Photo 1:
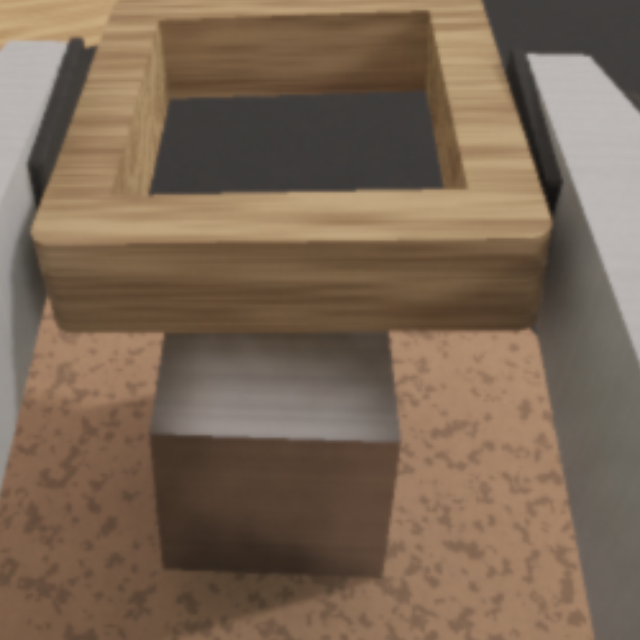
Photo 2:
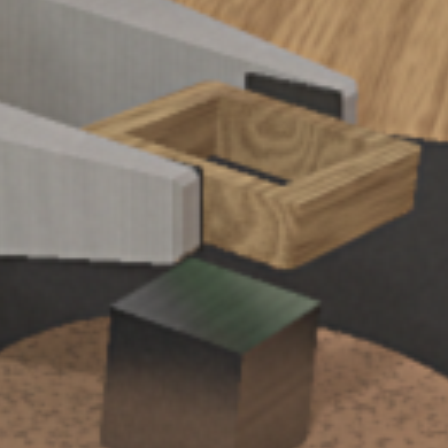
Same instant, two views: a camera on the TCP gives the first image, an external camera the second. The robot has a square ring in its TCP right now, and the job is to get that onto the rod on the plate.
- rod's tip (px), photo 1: [276, 338]
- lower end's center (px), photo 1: [294, 176]
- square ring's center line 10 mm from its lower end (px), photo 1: [289, 97]
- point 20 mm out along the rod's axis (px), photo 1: [278, 202]
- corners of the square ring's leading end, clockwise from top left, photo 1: [129, 72], [470, 62], [543, 333], [50, 335]
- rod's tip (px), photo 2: [216, 304]
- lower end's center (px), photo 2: [243, 201]
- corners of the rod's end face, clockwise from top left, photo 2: [110, 305], [191, 257], [320, 302], [243, 354]
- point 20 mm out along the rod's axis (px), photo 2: [226, 191]
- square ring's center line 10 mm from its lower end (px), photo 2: [250, 143]
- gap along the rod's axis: 20 mm
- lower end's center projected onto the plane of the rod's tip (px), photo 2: [232, 314]
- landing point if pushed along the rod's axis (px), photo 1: [290, 311]

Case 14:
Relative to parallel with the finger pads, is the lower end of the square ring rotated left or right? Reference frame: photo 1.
right

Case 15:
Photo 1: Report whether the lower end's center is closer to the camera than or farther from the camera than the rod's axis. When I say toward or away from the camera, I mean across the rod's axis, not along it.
farther

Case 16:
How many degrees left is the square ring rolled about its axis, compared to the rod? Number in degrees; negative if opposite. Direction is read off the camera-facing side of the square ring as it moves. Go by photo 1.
0.9

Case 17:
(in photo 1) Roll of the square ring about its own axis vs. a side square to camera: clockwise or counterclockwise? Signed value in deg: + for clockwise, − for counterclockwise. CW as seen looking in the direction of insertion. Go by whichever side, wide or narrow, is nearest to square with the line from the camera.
3.0

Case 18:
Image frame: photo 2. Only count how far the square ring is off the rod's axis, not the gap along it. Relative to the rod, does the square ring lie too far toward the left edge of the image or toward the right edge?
It lies too far toward the right edge.

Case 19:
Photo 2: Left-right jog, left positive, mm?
3 mm

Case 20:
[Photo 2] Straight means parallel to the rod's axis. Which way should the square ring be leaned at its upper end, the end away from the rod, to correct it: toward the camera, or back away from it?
Toward the camera

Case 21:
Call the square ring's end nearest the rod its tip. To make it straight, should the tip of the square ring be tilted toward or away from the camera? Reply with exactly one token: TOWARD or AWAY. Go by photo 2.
AWAY
